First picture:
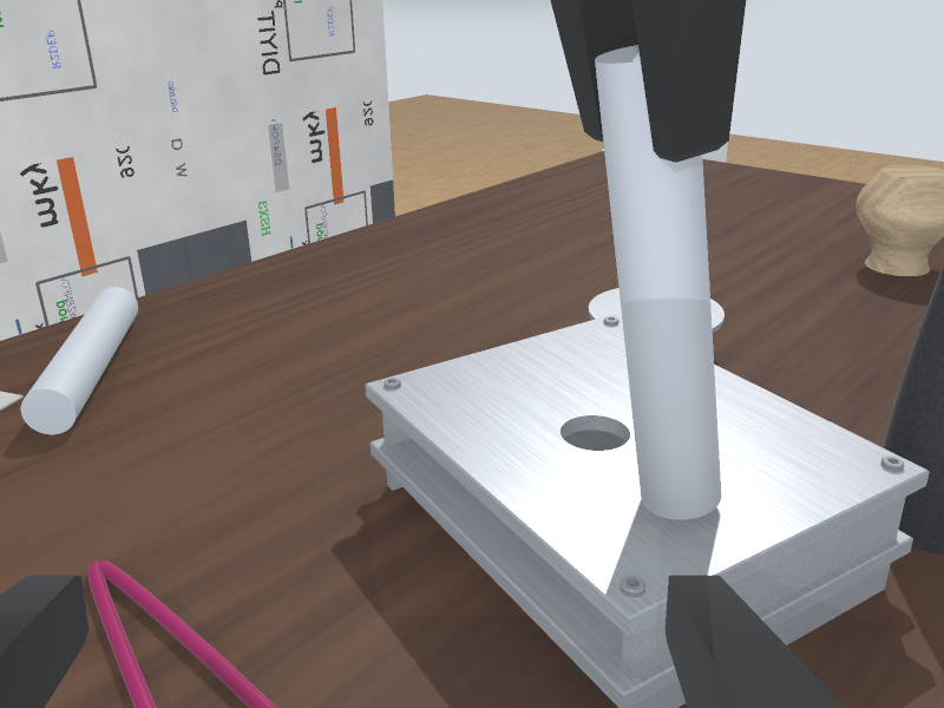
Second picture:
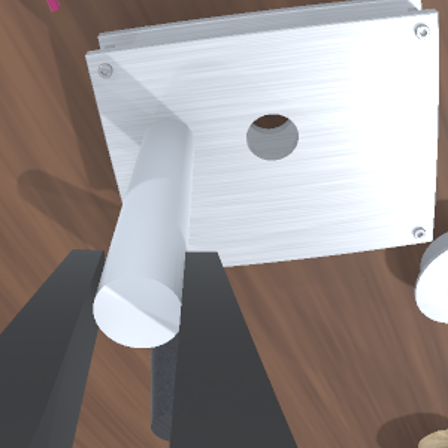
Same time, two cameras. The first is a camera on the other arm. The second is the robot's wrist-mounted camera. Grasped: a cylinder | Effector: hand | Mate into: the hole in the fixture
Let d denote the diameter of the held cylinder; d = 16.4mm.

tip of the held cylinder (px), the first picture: (680, 495)
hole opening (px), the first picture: (595, 432)
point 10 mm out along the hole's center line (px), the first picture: (596, 395)
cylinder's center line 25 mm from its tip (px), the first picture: (672, 392)
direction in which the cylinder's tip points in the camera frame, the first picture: [0.17, 0.88, 0.44]
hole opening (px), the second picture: (272, 137)
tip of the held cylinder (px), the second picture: (168, 142)
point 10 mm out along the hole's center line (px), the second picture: (274, 153)
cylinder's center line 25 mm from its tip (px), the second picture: (163, 173)
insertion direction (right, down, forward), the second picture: [0.04, -0.42, 0.91]
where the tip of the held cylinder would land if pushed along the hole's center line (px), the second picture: (169, 139)
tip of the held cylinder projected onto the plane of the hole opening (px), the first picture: (680, 503)

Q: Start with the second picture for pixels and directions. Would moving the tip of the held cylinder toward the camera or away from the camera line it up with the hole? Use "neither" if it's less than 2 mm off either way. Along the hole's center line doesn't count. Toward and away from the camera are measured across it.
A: toward

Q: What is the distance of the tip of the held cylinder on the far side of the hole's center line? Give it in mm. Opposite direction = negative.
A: 2.6

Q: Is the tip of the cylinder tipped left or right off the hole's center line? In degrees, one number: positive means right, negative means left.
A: -2.0

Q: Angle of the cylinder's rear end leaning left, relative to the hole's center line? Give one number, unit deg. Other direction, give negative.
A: -2.0

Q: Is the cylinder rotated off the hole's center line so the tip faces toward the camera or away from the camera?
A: away

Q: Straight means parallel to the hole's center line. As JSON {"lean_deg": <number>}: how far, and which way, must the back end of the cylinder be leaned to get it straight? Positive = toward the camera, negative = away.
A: {"lean_deg": -8.5}

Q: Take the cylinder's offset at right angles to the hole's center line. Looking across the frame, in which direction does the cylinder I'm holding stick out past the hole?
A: To the left.

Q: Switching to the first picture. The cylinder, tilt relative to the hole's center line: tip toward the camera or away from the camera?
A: away

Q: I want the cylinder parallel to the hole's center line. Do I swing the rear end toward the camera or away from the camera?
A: away

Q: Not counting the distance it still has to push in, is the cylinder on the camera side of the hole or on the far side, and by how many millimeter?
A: On the camera side, 26.2 mm.

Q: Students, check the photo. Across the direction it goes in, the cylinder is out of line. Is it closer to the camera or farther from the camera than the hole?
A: Closer
